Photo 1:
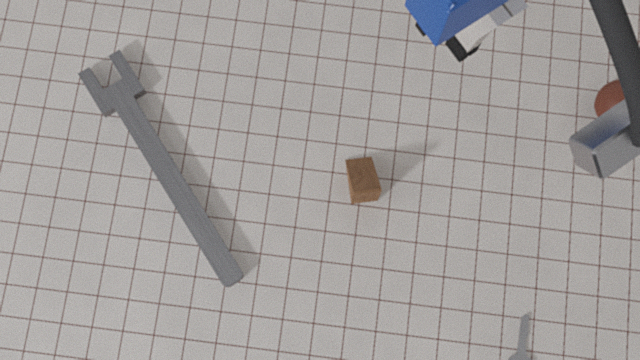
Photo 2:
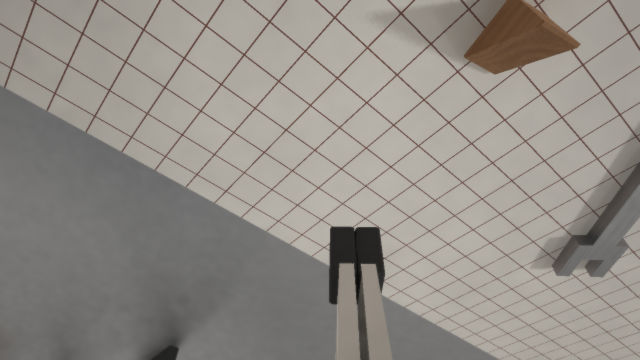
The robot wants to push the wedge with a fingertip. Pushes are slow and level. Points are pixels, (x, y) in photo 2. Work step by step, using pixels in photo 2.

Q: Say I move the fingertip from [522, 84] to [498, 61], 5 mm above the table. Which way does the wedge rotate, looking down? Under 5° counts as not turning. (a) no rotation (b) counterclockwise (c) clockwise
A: Center of mass: [519, 36]
Looking along the push, its line passes 16 mm left of the center of mass.
Pushing on the left turns it clockwise.
Answer: c
